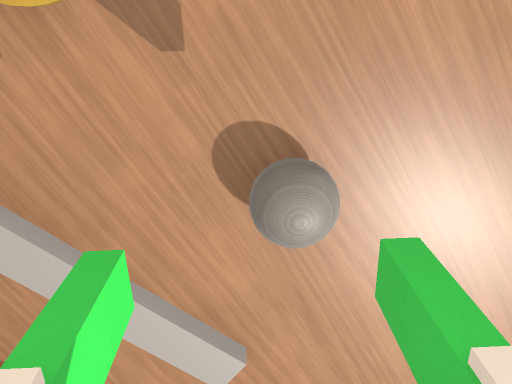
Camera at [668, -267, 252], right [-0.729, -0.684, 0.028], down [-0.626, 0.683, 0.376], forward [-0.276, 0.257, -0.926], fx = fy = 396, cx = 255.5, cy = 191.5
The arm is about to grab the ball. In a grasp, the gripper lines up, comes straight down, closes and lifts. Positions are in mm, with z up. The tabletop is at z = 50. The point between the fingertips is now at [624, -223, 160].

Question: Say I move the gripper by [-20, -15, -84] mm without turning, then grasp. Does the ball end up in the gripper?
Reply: Yes

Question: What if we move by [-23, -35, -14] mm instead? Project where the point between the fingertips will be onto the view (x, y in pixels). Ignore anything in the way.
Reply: [387, 216]

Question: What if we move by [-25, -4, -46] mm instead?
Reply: [304, 237]

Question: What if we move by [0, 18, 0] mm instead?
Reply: [210, 312]

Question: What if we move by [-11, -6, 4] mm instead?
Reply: [300, 290]

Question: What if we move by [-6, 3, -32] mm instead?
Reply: [259, 237]

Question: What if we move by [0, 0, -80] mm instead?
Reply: [250, 174]

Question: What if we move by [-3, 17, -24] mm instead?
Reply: [224, 271]
